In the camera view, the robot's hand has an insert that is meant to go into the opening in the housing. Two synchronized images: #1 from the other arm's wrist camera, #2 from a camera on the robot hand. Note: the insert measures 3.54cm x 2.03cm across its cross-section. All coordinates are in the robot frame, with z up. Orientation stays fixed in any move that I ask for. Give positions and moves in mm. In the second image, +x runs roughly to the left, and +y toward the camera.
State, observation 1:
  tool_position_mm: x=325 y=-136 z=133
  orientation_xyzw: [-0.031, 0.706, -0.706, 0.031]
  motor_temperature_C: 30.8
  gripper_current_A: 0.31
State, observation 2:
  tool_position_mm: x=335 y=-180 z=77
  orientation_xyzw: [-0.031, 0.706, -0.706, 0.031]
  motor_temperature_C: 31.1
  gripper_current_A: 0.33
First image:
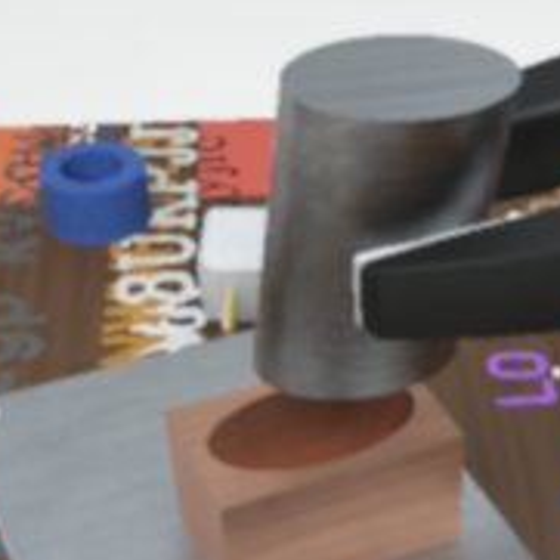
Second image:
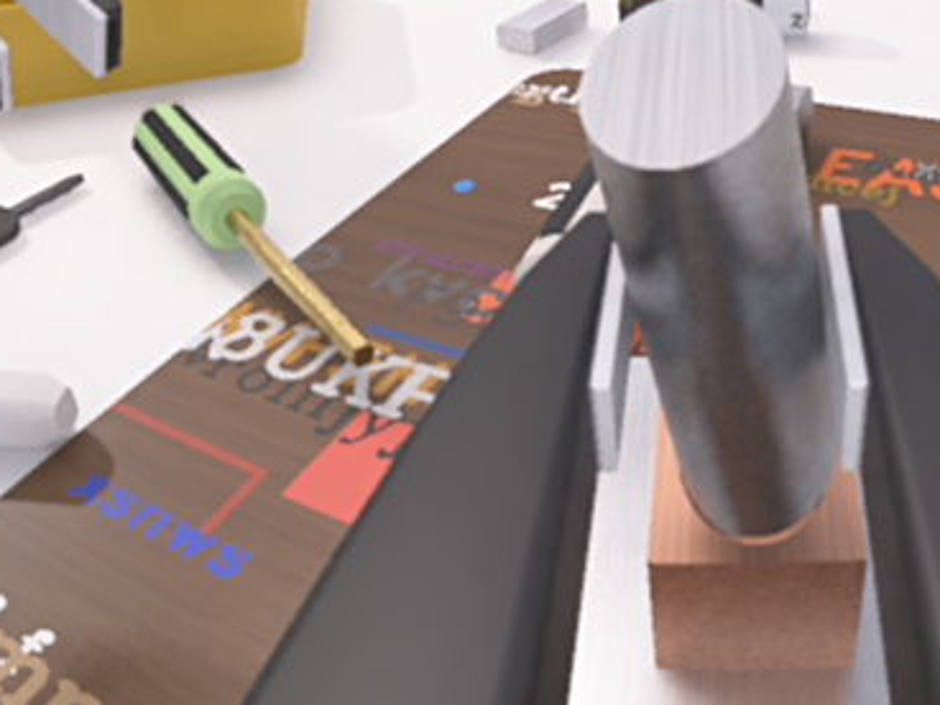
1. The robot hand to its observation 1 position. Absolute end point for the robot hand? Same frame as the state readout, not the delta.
x=325 y=-136 z=133
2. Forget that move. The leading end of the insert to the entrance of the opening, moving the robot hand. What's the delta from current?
x=1 y=-8 z=-12
